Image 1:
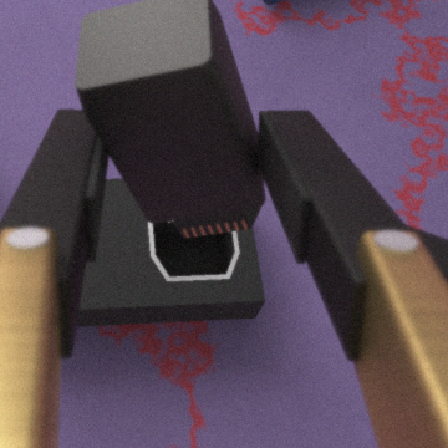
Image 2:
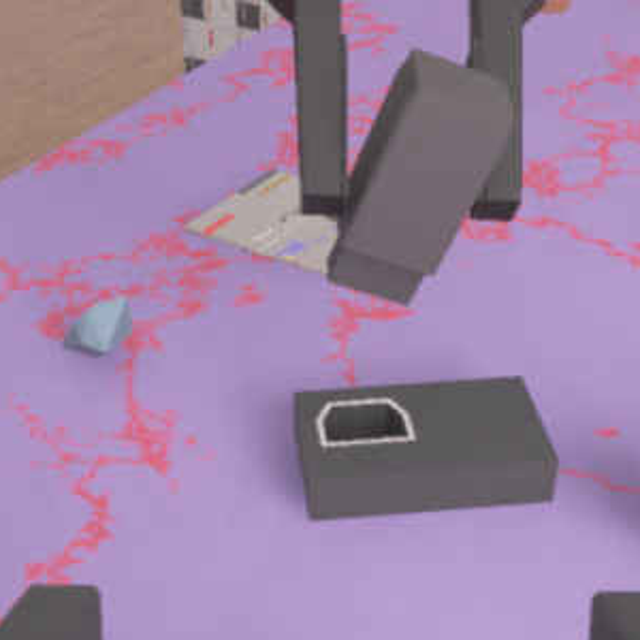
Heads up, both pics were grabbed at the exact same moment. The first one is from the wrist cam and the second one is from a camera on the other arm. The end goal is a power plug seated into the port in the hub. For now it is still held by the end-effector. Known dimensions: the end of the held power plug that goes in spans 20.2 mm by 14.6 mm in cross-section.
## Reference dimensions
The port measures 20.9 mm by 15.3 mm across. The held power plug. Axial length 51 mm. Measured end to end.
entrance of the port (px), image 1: (194, 247)
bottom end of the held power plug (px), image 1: (215, 204)
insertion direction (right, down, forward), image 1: [-0.05, 0.55, 0.83]
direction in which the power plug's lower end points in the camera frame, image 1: [0.32, 0.60, 0.73]
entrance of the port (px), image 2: (363, 421)
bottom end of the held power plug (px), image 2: (366, 276)
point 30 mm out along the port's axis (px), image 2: (366, 319)
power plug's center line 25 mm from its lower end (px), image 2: (410, 188)
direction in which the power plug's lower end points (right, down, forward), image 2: [-0.36, 0.65, 0.67]
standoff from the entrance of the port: 37.7 mm
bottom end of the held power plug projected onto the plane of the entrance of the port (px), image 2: (362, 406)
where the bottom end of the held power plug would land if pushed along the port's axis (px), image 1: (194, 271)

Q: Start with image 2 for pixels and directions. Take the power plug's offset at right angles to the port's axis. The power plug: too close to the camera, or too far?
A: Too far

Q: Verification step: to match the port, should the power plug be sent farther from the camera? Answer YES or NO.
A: NO

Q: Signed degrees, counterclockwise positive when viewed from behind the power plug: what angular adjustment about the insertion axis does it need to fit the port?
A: +4

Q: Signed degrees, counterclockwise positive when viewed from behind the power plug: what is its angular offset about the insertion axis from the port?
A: -4

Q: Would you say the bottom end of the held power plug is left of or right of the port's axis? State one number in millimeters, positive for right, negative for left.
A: -0.4

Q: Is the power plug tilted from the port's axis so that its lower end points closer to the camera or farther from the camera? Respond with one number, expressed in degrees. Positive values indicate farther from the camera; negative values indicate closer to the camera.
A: 4

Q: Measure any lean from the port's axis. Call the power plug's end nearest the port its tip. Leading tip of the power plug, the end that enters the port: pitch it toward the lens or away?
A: Toward the lens

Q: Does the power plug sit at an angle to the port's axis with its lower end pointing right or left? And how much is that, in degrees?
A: 22 degrees left

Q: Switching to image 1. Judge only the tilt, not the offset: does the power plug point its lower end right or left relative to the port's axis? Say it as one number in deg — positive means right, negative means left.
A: 22

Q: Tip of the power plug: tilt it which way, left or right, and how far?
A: 22° to the left
